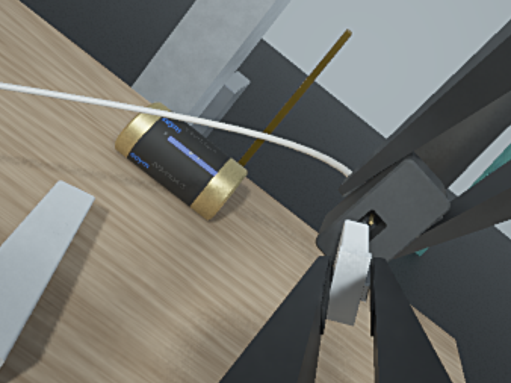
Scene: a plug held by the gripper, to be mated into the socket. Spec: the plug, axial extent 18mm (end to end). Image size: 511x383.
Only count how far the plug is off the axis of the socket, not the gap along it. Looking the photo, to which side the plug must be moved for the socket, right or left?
Right
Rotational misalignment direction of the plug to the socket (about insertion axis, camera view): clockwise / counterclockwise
counterclockwise
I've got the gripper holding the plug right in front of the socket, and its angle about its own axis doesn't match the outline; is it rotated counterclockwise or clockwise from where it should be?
It's rotated 33.9° counterclockwise from where it should be.
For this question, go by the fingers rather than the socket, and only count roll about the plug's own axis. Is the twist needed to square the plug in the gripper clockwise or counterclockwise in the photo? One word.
counterclockwise
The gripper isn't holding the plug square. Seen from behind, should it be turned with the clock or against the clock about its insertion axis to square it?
It should be turned against the clock.
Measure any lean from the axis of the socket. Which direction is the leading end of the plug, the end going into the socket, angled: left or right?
left
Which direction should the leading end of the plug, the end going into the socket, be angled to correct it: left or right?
right
